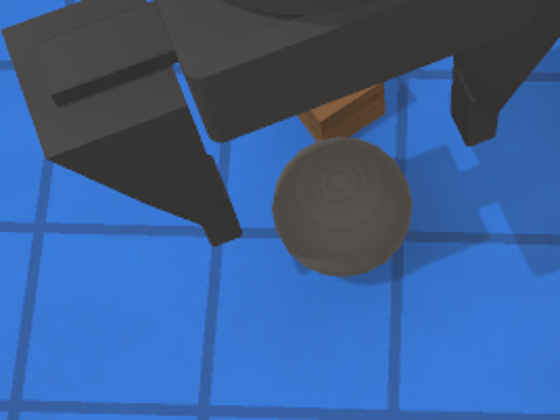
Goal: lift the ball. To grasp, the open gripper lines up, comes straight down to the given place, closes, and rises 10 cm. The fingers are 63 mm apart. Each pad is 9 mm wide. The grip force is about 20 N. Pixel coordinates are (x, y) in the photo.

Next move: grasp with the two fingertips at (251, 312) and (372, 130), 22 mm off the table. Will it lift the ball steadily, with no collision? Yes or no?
Yes
